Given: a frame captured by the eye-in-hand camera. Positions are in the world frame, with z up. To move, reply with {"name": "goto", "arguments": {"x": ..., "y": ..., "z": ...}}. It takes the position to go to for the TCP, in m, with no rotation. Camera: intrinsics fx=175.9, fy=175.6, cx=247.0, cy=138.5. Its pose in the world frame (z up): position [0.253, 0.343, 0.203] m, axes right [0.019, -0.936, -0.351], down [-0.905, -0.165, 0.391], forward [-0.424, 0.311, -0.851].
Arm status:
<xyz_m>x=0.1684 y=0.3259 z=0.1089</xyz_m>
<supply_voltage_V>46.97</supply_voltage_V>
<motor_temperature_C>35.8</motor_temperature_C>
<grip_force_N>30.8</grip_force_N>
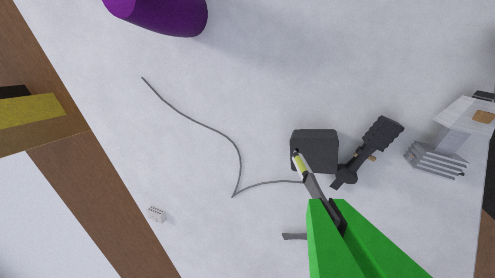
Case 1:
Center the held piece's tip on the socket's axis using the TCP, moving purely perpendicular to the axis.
{"name": "goto", "arguments": {"x": 0.1629, "y": 0.3249, "z": 0.1089}}
